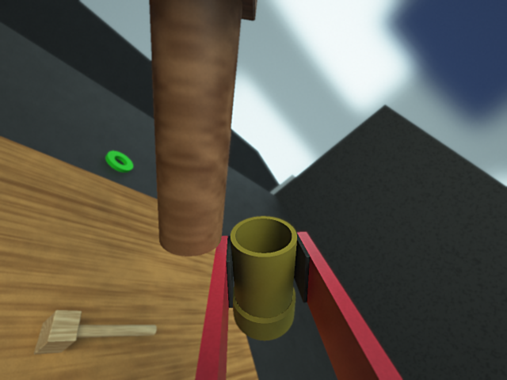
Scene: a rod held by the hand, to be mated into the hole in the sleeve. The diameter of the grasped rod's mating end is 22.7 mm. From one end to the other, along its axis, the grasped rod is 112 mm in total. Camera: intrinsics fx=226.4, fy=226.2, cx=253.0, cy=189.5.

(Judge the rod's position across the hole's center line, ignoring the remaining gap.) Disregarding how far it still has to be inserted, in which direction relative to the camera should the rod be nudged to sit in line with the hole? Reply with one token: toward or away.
away

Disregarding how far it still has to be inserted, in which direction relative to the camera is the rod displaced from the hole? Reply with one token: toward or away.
toward

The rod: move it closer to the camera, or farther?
Farther

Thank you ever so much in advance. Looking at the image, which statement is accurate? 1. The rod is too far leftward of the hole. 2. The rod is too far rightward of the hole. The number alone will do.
1

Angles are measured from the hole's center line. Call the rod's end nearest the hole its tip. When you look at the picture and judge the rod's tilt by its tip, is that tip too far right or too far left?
The tip is too far left.
